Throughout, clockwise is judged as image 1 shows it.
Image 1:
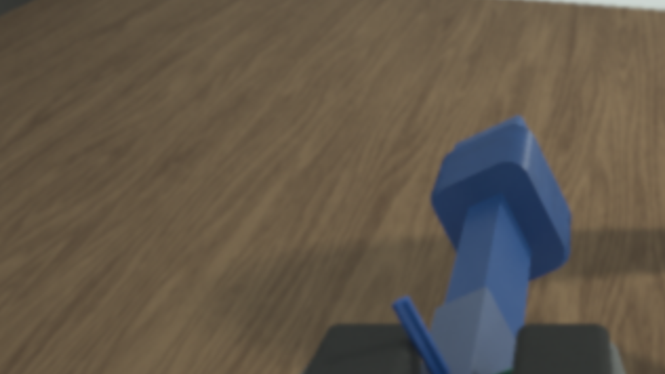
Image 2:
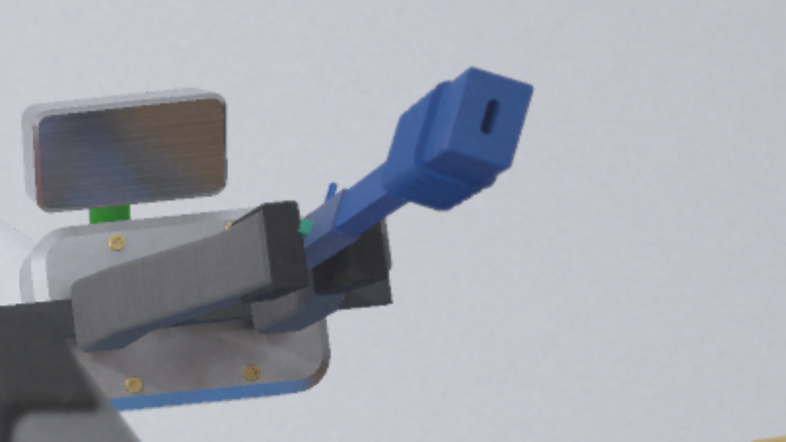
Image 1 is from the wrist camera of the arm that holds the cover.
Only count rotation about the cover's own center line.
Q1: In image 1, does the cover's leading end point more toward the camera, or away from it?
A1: away
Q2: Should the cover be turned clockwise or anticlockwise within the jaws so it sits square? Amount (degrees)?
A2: clockwise, 25°
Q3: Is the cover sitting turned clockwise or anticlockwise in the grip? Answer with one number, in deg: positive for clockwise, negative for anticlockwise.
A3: -25
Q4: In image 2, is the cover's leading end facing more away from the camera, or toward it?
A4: toward
